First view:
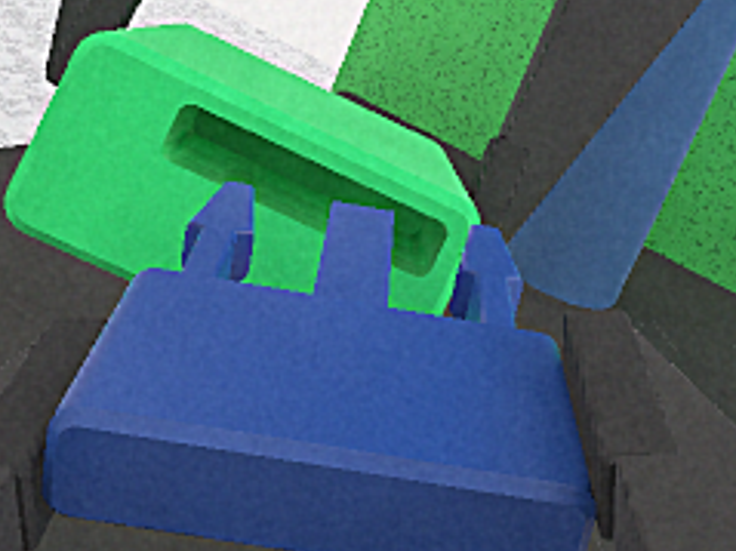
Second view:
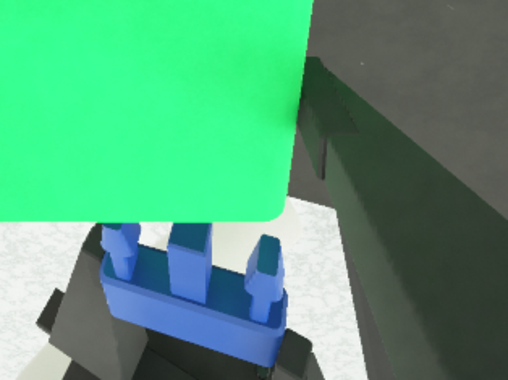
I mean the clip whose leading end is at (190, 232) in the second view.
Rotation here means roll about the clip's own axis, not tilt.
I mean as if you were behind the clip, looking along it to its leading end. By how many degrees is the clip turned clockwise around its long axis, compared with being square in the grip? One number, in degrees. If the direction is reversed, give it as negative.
12

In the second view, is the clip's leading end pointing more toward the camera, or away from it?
toward

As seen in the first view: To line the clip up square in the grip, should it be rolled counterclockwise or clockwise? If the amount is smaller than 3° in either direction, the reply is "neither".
counterclockwise

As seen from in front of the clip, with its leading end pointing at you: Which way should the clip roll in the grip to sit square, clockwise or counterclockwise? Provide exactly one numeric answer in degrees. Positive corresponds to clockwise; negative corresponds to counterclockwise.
12

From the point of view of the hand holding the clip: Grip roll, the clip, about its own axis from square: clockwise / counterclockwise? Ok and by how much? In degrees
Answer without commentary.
12° clockwise
